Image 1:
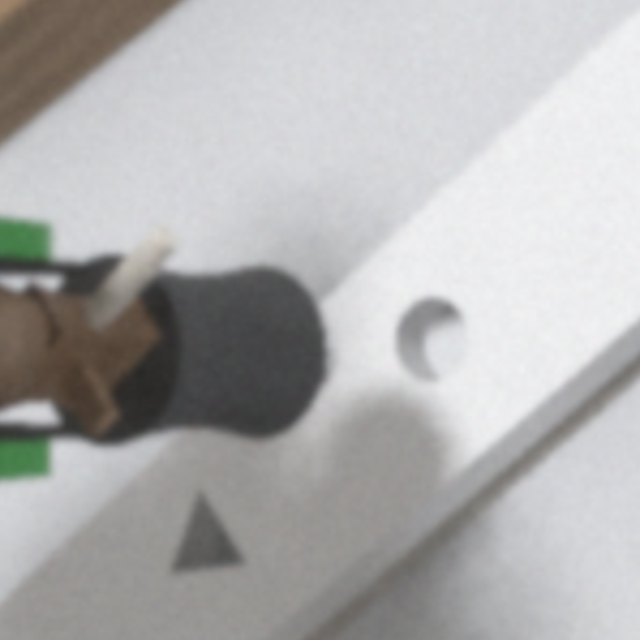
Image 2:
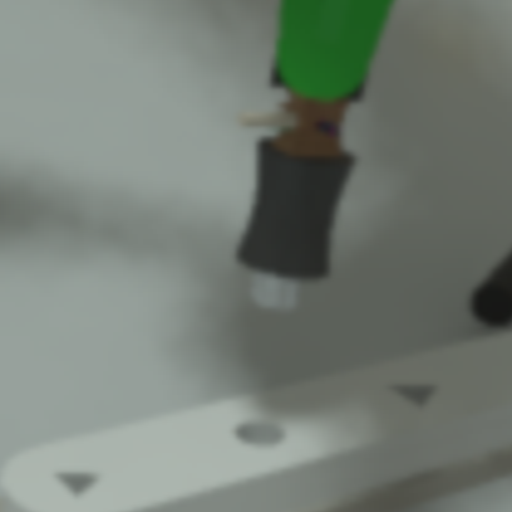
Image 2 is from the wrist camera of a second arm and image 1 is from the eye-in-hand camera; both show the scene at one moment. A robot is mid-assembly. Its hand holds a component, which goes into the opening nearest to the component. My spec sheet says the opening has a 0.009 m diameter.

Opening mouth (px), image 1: [431, 339]
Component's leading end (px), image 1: [305, 353]
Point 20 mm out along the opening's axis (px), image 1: [328, 327]
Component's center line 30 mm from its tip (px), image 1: [63, 350]
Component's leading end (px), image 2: [274, 300]
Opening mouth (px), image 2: [259, 433]
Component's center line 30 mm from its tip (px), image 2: [314, 119]
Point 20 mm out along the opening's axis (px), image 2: [271, 329]
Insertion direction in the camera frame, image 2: [-0.04, 0.84, 0.53]
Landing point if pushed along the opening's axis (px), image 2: [260, 426]
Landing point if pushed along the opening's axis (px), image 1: [431, 364]

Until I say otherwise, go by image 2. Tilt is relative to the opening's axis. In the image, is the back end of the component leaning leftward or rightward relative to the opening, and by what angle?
Rightward, 6°

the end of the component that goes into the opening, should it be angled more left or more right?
right

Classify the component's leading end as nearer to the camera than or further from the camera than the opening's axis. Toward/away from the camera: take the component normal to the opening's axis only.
Further

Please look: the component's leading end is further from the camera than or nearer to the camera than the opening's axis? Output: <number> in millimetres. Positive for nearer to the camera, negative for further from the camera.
-3

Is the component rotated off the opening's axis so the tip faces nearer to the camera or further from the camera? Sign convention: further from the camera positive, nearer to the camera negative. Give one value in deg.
-2
